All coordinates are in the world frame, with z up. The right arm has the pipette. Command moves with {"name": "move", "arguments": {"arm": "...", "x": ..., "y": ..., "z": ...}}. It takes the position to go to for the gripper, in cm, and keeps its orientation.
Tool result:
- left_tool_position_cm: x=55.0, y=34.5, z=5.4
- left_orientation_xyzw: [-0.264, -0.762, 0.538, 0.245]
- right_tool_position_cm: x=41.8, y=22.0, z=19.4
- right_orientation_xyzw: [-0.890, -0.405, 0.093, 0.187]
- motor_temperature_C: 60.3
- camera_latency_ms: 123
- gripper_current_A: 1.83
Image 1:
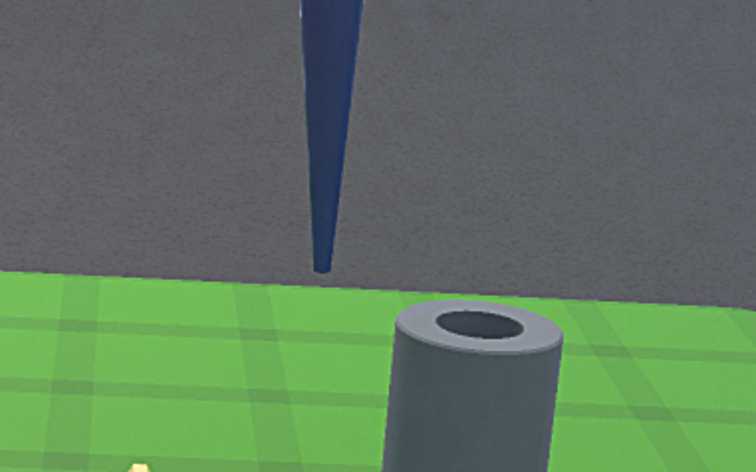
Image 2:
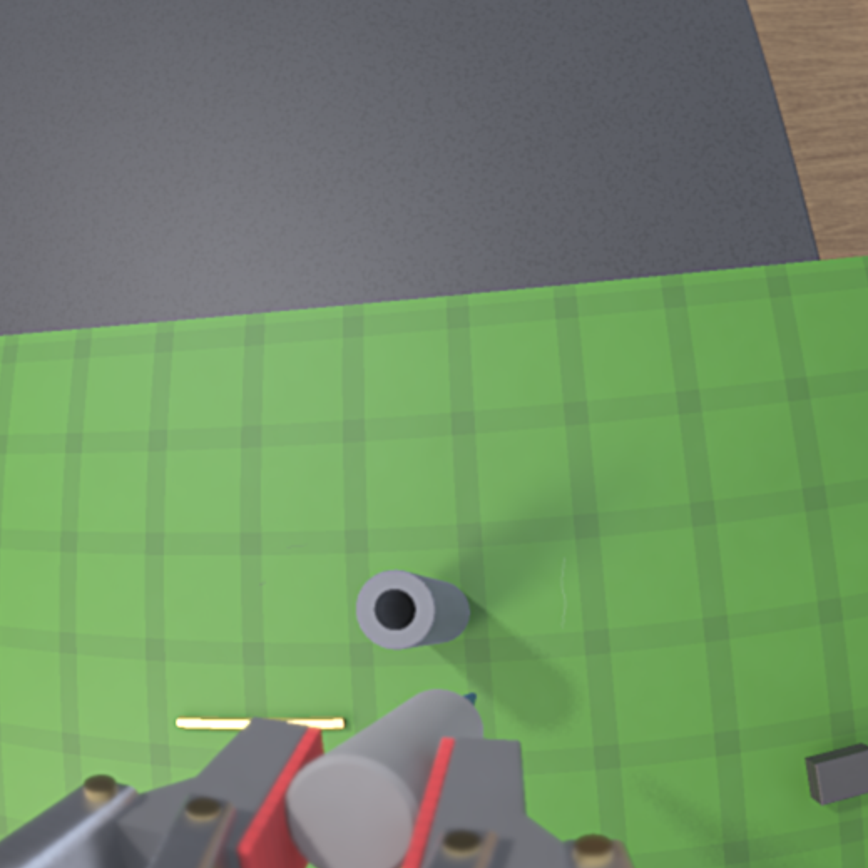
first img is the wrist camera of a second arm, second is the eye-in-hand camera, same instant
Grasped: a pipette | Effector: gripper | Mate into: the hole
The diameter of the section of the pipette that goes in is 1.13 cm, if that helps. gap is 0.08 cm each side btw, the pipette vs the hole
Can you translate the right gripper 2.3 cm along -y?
{"name": "move", "arguments": {"arm": "right", "x": 41.8, "y": 19.7, "z": 19.4}}
